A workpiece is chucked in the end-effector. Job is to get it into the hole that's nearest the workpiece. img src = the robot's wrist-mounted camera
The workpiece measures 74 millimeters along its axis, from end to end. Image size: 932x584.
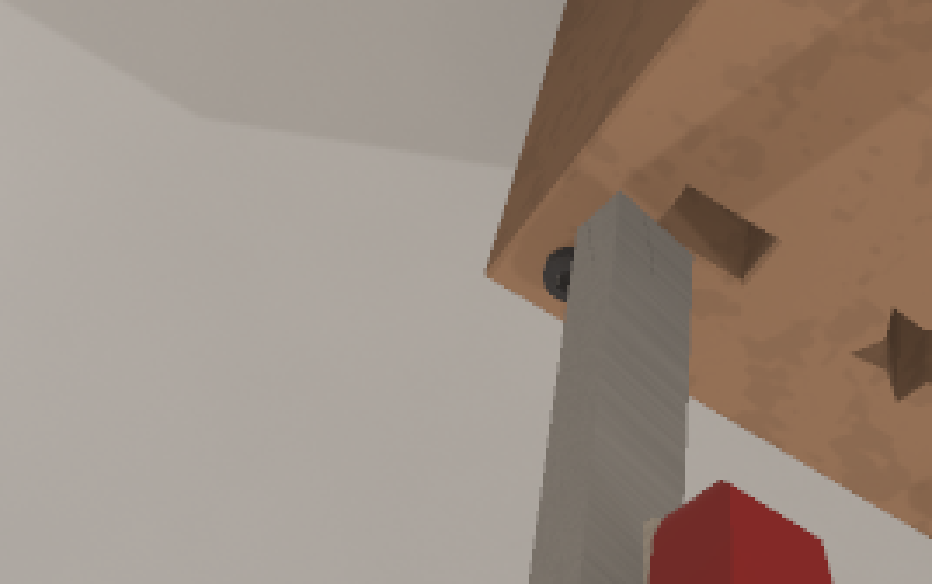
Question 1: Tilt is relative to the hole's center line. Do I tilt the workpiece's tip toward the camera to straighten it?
Yes.
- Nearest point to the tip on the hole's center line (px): [711, 251]
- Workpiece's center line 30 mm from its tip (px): [612, 504]
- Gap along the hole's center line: 2 mm

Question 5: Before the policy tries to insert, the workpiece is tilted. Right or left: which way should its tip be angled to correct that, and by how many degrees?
Right, 4 degrees

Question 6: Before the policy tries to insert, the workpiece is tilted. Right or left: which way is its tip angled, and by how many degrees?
Left, 4 degrees
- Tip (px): [635, 242]
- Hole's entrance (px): [714, 236]

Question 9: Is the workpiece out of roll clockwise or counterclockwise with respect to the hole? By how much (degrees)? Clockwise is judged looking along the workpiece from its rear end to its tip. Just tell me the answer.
Clockwise, 12°

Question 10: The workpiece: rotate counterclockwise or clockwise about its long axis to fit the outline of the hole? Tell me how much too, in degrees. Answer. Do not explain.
Counterclockwise, 12°

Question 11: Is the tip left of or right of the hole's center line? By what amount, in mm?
Left, 6 mm
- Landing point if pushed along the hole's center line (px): [638, 226]
